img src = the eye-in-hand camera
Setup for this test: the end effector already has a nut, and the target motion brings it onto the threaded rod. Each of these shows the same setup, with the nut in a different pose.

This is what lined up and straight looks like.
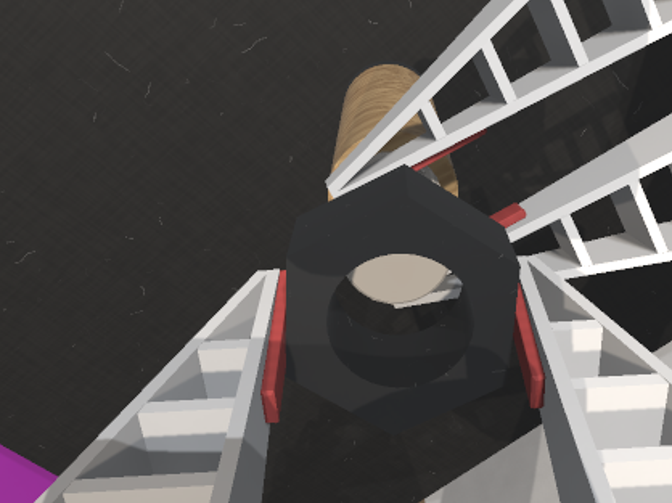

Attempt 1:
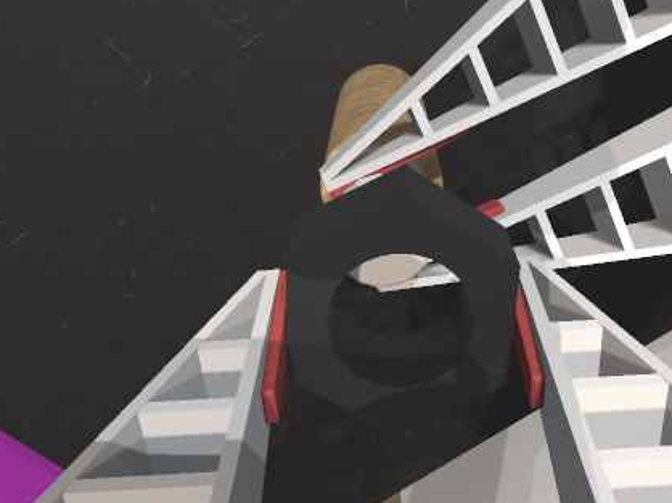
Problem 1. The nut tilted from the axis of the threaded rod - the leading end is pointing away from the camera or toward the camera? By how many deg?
0°
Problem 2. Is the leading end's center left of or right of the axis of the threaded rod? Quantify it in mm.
right, 2.4 mm
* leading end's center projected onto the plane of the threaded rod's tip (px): [395, 229]

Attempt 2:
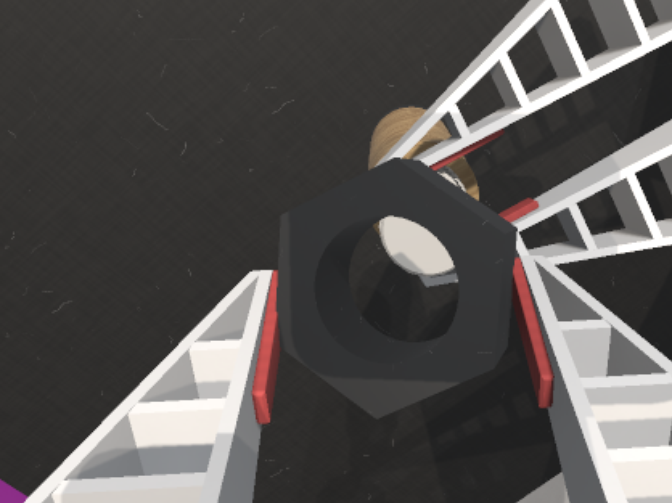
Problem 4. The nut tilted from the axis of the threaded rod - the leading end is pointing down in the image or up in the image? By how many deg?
down, 10°
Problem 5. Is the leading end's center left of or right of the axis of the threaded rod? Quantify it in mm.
left, 4.6 mm
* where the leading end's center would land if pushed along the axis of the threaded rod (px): [406, 227]

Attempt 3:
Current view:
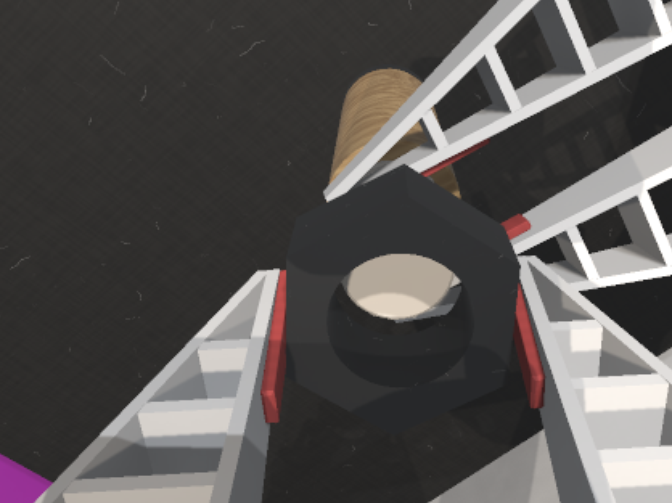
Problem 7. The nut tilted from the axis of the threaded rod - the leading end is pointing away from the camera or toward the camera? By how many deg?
0°
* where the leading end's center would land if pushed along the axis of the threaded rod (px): [397, 265]

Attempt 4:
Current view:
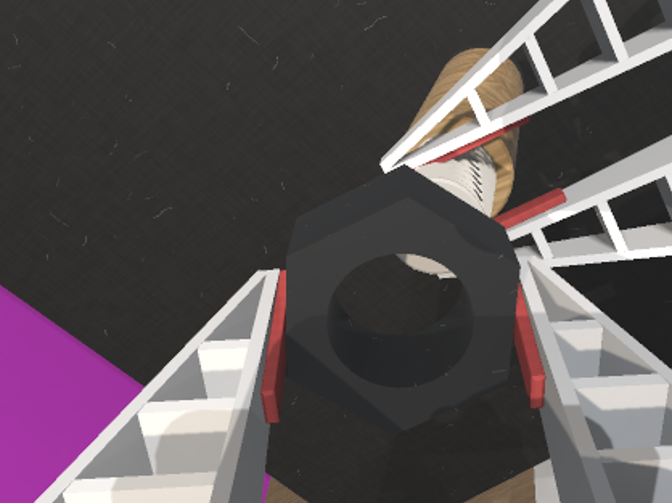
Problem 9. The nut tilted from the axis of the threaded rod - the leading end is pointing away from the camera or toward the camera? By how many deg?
away, 5°
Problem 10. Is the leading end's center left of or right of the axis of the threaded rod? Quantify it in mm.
left, 3.1 mm
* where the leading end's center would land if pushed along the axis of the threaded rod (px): [419, 219]

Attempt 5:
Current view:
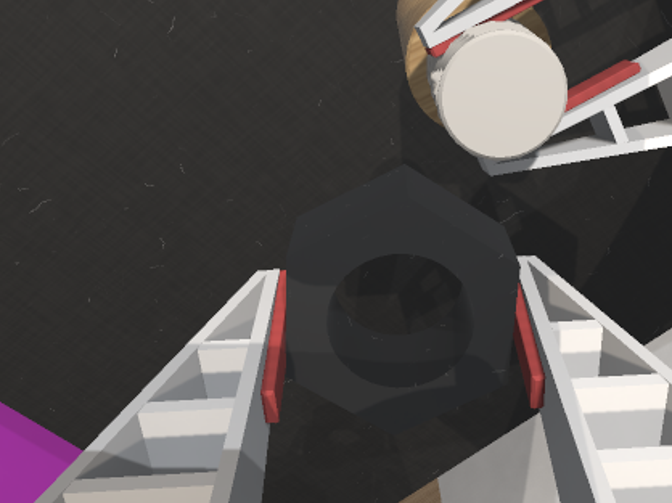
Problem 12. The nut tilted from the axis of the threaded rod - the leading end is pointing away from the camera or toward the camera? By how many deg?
0°
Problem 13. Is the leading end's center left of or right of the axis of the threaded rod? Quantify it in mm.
left, 22.4 mm
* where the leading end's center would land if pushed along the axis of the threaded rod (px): [397, 276]

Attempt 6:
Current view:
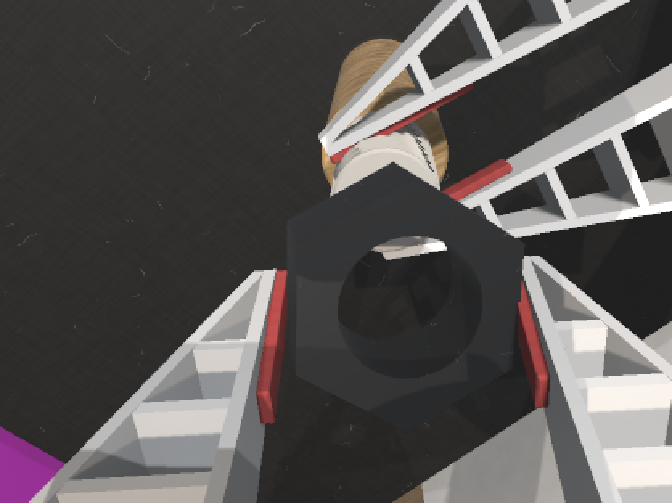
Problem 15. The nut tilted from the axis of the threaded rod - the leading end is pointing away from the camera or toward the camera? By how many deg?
away, 7°
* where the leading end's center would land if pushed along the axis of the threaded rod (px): [387, 237]
